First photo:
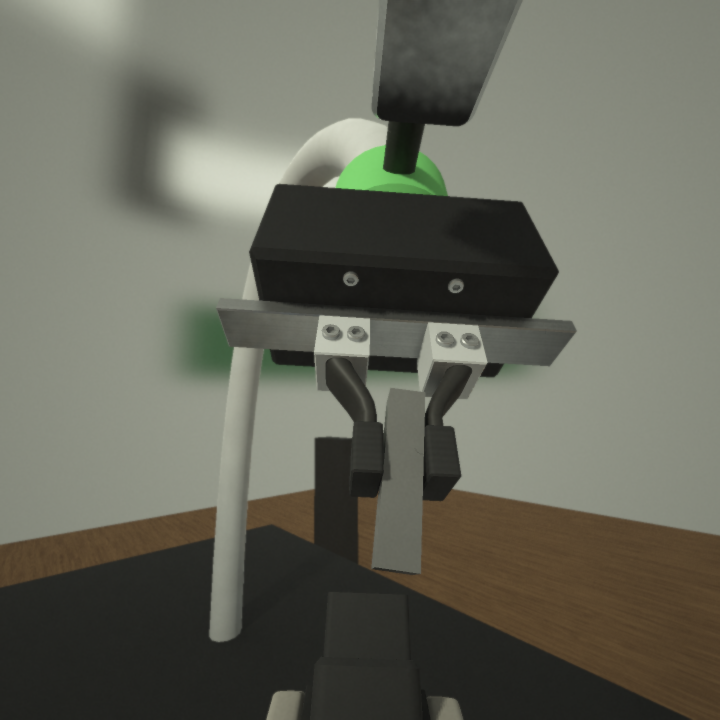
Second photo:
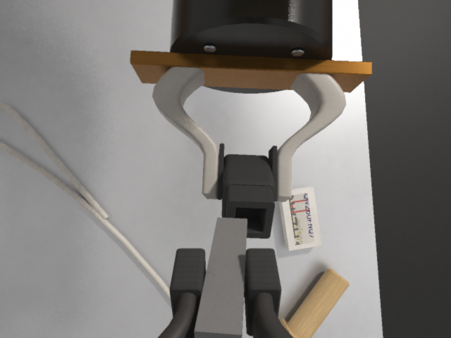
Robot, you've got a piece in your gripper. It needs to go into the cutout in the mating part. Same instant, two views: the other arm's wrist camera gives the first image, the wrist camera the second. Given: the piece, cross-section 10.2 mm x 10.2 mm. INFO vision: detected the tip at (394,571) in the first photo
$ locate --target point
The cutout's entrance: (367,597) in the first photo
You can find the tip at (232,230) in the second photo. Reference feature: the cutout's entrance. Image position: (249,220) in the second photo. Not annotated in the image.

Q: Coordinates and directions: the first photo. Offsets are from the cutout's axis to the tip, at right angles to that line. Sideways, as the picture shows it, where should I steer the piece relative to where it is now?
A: Further left
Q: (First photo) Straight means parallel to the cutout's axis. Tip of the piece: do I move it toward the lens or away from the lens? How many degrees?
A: Toward the lens, 6°
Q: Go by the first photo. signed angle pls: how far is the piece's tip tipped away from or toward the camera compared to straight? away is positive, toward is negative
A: +6°
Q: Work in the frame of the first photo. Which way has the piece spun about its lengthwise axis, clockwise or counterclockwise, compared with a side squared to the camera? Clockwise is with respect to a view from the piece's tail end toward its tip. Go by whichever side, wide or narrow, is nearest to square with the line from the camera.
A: counterclockwise
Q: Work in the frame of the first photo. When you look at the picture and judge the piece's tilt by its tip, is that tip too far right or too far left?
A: The tip is too far left.
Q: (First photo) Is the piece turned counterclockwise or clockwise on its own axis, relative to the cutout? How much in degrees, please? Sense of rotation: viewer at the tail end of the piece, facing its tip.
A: 3° counterclockwise
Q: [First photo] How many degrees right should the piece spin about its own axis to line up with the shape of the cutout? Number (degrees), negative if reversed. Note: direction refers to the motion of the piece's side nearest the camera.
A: -3
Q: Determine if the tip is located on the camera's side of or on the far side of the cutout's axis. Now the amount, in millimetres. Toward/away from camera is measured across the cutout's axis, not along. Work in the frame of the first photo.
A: 1 mm to the far side
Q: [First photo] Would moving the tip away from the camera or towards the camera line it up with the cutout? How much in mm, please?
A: 1 mm towards
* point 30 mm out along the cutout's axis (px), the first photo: (369,467)
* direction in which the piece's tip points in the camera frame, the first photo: [-0.12, 0.83, -0.54]
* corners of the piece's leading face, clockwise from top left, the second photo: (217,217), (247,218), (246,243), (217,242)
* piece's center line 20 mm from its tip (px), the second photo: (227,270)
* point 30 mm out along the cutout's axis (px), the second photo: (256,289)
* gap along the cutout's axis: 5 mm
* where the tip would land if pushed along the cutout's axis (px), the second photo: (231,220)
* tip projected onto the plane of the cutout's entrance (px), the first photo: (395,599)
